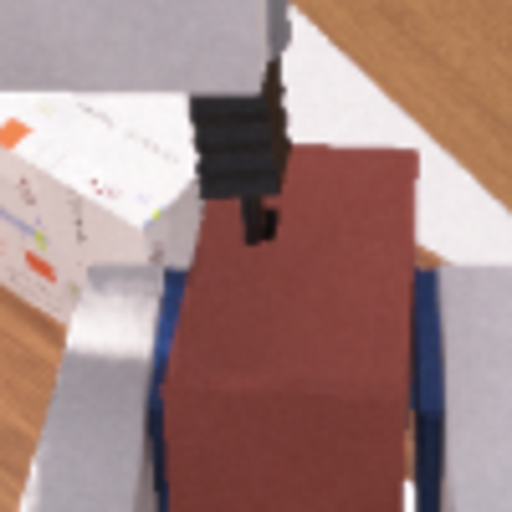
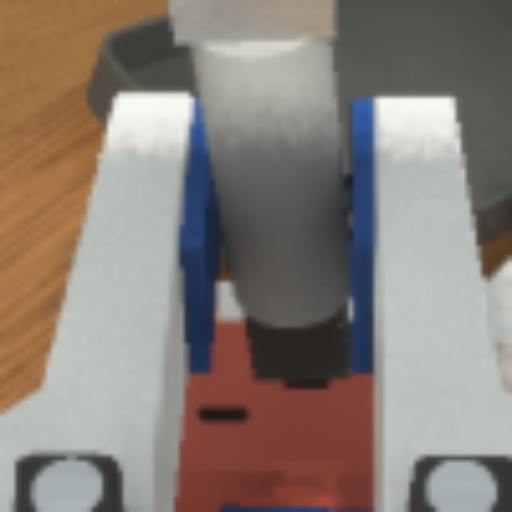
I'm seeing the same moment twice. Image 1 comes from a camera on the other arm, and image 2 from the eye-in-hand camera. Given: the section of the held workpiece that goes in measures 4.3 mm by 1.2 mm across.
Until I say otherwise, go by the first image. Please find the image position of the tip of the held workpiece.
[255, 233]
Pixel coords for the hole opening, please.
[267, 224]
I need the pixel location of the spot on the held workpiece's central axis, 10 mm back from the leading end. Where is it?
[239, 117]
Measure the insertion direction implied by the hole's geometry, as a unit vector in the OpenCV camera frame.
[-0.01, 0.88, 0.48]
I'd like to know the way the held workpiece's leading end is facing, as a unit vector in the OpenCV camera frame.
[0.10, 0.93, 0.36]
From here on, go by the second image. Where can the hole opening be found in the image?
[223, 414]
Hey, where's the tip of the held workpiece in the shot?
[307, 383]
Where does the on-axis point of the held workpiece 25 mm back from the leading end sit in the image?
[285, 219]
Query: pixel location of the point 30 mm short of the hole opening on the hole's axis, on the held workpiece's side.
[230, 189]
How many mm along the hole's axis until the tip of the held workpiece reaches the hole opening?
4.8 mm
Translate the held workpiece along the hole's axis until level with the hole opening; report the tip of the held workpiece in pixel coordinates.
[305, 416]
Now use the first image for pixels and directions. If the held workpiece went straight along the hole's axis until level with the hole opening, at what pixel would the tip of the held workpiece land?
[256, 282]
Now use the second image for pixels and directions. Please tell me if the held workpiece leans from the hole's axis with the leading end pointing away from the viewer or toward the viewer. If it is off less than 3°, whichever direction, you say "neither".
Away
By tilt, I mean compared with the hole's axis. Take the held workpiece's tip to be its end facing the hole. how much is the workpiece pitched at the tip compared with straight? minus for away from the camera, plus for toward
-7°
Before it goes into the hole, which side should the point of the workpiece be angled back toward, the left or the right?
It should be angled back toward the left.
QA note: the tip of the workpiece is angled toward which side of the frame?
Right
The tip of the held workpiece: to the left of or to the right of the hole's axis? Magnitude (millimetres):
Right, 7.8 mm
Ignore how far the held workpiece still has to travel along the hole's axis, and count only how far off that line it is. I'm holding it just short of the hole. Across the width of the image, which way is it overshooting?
To the right.
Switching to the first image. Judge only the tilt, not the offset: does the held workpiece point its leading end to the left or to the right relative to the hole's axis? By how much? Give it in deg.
Right, 5°
